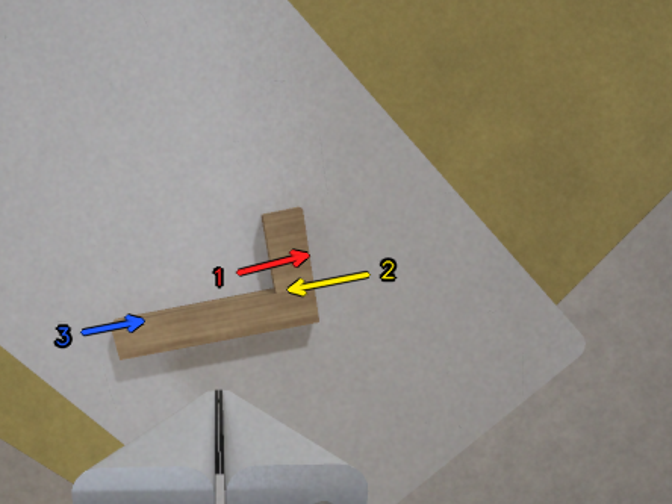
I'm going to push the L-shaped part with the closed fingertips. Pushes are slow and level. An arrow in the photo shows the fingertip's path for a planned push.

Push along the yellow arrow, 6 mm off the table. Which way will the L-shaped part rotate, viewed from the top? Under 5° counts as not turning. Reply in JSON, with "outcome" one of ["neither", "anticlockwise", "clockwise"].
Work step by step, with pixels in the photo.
The push goes from (367, 274) to (290, 289).
In the photo, it goes mostly left.
The center of mass is at (233, 302).
The push's line passes through the center of mass.
Pushing left, through the center of mass, slides it with almost no turn.
Answer: {"outcome": "neither"}
